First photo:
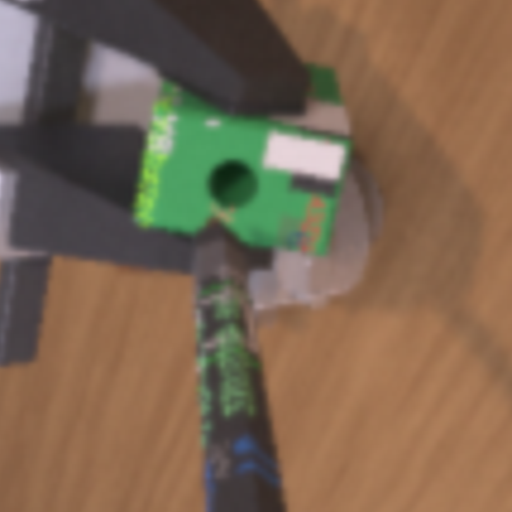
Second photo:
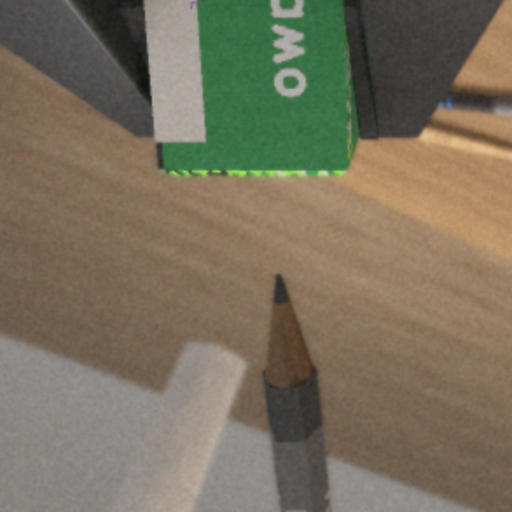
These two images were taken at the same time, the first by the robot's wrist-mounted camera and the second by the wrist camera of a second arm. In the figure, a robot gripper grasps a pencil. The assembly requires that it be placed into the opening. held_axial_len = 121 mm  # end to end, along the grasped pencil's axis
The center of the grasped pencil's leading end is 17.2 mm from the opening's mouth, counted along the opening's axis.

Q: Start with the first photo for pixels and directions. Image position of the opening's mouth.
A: [232, 184]
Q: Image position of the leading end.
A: [213, 217]
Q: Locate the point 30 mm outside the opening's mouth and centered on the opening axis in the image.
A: [230, 248]
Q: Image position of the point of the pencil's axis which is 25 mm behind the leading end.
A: [219, 270]
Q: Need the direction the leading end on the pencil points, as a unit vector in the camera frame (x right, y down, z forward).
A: [-0.14, -0.27, 0.95]
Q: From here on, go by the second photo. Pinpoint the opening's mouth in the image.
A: [278, 138]
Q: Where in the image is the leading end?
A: [278, 274]
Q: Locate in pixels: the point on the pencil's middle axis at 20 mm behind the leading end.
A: [293, 407]
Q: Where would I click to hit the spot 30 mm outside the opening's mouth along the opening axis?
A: [288, 351]
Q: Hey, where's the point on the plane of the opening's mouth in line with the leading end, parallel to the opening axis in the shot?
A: [272, 145]
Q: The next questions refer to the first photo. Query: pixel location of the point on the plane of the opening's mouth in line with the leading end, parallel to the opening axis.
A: [216, 182]
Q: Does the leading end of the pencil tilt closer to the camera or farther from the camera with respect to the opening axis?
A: Farther
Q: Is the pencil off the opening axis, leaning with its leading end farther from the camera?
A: Yes
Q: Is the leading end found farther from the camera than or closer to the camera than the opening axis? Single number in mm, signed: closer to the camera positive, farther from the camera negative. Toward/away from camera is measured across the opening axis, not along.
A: 0.2
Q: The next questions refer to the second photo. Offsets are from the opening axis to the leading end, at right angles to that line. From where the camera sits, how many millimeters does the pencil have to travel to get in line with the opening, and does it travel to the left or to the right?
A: 0.8 mm, to the right
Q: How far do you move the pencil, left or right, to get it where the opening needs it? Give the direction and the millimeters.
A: 0.8 mm right
